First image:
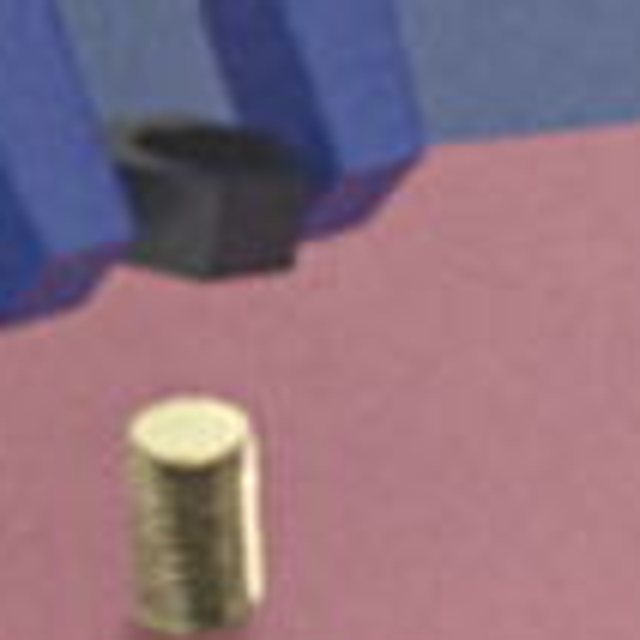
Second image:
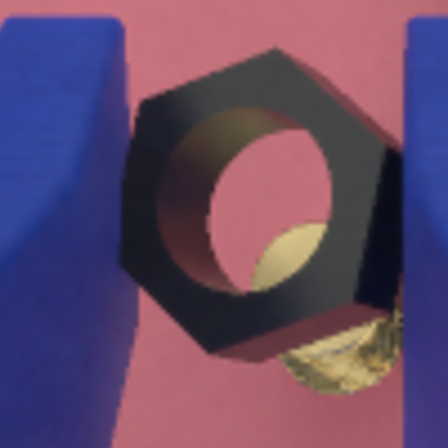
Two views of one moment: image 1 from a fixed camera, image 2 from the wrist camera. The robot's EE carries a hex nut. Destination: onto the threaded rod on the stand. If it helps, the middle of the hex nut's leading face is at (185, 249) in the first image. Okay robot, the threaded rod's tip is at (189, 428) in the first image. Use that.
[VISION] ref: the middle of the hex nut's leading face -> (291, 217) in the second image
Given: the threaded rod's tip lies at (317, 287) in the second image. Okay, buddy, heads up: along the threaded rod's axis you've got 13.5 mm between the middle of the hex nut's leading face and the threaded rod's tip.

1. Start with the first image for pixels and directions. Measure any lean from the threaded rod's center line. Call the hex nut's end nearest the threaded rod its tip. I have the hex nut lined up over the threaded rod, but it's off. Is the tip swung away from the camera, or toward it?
Toward the camera.
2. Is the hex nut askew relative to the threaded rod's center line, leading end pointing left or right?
left
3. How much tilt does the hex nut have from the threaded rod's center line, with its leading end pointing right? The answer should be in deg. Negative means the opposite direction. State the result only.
-10
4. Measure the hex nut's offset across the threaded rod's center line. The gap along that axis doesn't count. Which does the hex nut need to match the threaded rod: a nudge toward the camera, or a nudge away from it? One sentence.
It needs a nudge away from the camera.
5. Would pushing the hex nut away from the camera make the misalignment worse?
No
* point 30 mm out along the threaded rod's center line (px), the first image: (170, 11)
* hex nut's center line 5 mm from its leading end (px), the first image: (196, 174)
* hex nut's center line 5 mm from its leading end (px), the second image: (256, 204)
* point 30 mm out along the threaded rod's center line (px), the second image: (248, 145)
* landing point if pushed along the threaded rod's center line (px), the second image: (317, 273)
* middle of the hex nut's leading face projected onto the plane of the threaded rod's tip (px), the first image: (194, 434)
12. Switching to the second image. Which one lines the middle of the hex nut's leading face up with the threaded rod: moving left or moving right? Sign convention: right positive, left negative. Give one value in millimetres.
0.0
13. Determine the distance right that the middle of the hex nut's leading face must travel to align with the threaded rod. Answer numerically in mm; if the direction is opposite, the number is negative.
0.0
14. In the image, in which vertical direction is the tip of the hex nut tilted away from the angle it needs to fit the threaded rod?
Up
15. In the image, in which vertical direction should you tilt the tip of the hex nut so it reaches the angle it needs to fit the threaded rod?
Down
